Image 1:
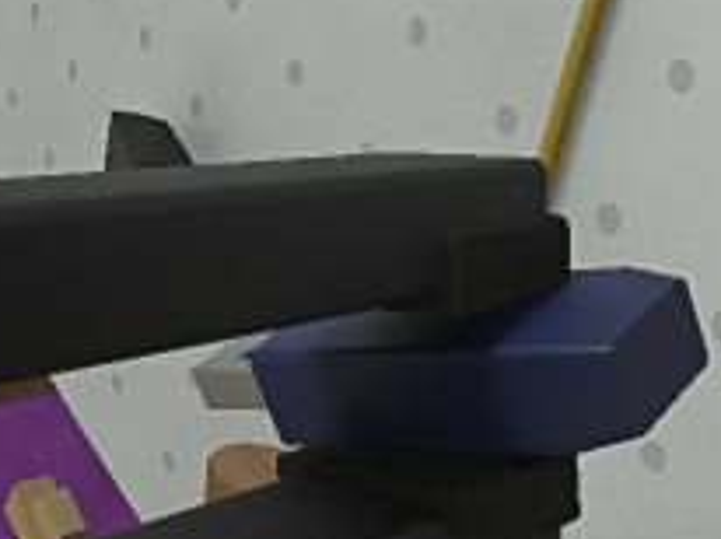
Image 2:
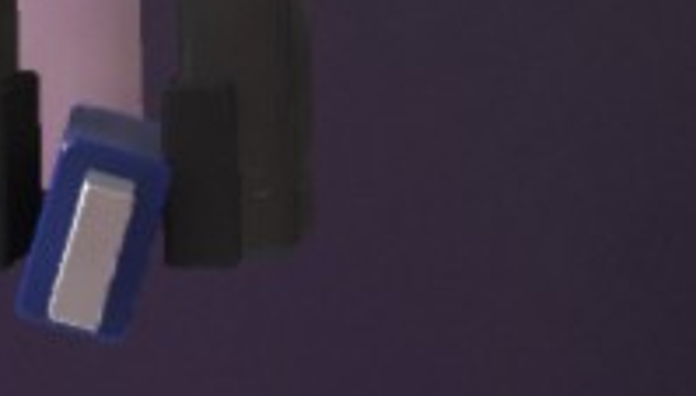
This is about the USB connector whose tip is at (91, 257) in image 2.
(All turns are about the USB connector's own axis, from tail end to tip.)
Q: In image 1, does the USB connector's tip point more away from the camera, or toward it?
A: Away
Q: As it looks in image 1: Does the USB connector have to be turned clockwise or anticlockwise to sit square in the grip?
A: Clockwise
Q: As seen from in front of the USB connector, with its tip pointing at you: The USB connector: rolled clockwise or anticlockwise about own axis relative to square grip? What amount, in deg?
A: Clockwise, 17.6°
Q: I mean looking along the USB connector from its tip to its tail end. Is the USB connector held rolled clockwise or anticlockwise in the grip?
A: Clockwise
